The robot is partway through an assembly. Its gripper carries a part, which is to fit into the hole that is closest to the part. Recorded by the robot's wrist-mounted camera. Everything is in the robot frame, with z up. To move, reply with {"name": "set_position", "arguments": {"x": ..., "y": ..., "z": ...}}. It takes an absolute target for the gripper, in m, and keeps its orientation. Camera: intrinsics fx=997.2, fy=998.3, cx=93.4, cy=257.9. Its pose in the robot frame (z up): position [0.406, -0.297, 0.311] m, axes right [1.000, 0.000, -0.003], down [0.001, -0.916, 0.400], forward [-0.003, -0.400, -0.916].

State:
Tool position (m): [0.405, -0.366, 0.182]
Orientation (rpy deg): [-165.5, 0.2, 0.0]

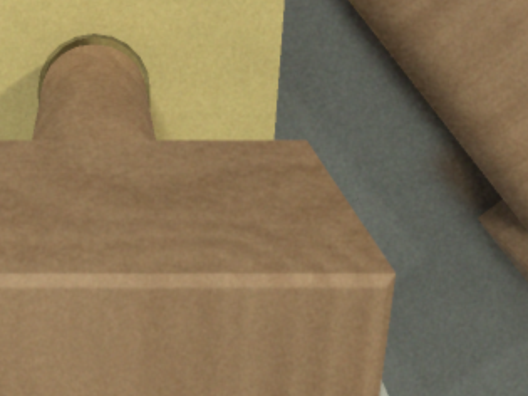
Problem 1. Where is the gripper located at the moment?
[0.405, -0.366, 0.182]
